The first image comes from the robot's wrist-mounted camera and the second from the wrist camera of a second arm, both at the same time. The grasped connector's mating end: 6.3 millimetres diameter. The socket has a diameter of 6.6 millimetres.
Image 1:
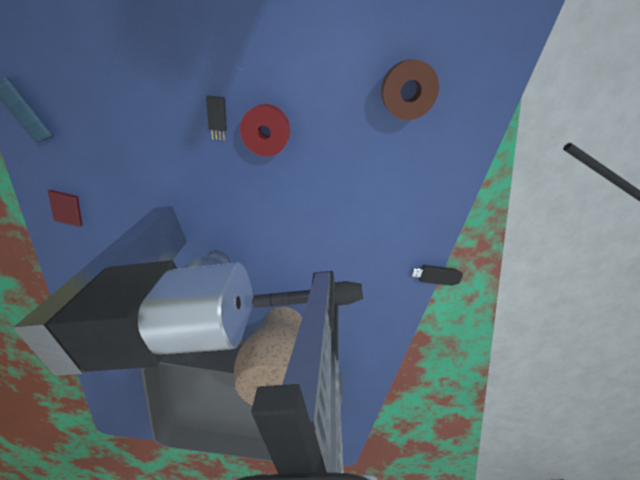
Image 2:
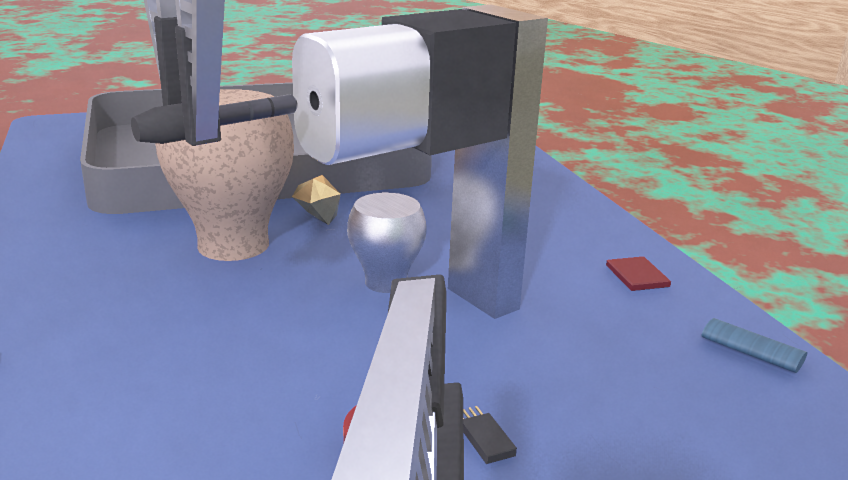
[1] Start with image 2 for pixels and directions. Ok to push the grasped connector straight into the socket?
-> Yes. It's lined up and straight, so slide it straight in.
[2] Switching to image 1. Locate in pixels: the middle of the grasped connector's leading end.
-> [253, 301]
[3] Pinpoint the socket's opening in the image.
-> [238, 302]
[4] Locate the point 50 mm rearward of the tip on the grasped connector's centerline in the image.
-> [355, 291]
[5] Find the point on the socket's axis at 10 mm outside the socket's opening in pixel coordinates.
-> [258, 300]
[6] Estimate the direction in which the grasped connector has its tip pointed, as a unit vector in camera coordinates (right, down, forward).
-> [-0.99, 0.11, 0.11]
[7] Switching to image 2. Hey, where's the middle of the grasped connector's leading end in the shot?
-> [294, 103]
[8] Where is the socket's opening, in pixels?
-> [314, 100]
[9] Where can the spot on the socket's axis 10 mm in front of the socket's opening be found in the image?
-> [288, 104]
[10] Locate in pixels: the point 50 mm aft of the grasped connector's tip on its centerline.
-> [146, 127]
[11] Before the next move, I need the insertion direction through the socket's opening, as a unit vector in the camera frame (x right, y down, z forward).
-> [0.80, -0.23, 0.56]
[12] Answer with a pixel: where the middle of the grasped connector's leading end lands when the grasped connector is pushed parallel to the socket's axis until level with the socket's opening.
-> [314, 100]
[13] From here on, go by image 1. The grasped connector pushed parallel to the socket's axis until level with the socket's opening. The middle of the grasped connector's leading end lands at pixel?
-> [238, 302]
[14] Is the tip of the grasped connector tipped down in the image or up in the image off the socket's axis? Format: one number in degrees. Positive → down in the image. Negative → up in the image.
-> 0
